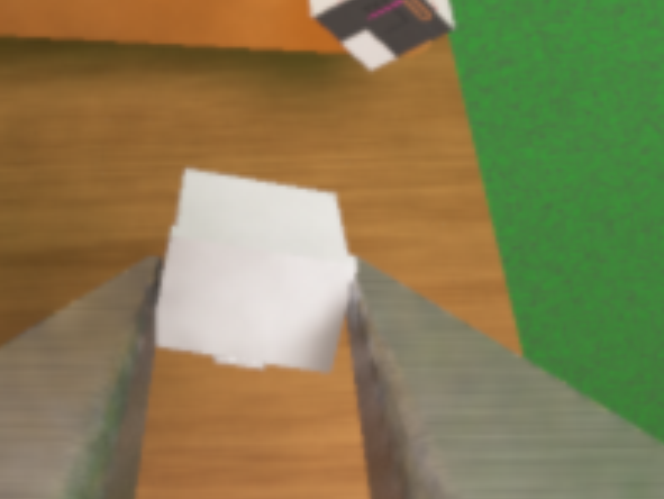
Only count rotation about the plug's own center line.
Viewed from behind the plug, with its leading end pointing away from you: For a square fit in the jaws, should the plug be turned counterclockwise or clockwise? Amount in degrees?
11 degrees counterclockwise

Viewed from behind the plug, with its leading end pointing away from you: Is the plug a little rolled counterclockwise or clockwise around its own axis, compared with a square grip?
clockwise

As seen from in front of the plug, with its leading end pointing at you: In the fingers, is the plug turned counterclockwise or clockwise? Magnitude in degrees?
11 degrees counterclockwise

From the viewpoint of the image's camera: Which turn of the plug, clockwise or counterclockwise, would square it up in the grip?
counterclockwise

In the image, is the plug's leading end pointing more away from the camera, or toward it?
away
